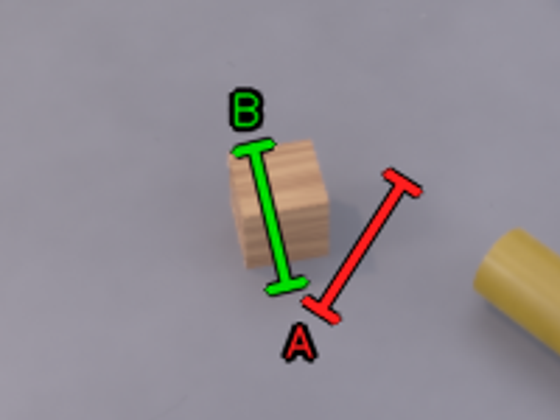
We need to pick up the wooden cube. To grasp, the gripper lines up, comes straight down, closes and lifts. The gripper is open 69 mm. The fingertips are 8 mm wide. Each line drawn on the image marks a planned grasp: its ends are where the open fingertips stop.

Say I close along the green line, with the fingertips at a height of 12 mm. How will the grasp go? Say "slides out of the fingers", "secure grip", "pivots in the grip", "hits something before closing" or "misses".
secure grip
